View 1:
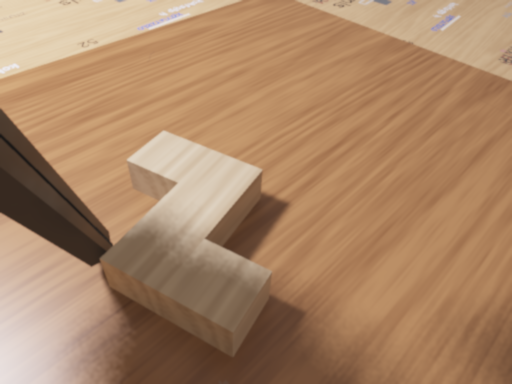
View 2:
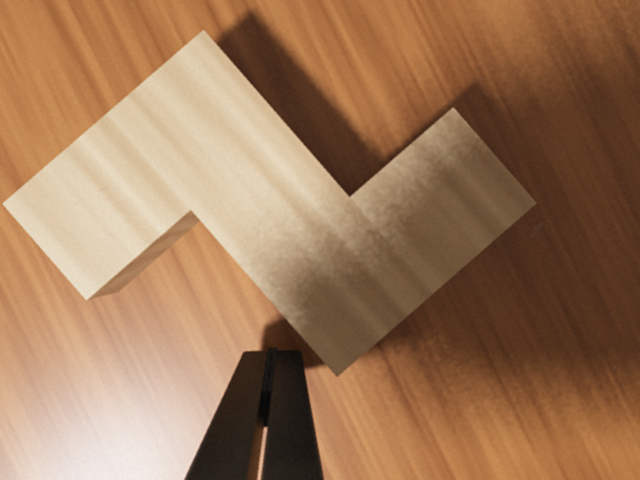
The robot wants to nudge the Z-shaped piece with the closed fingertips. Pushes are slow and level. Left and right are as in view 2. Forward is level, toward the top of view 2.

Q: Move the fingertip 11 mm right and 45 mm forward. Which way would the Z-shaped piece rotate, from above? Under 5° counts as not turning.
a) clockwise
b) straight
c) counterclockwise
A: c

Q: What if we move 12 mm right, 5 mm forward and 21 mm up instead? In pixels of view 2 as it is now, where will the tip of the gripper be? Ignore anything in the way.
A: [329, 365]

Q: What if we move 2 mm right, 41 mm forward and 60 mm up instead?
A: [243, 117]

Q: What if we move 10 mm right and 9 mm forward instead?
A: [320, 322]
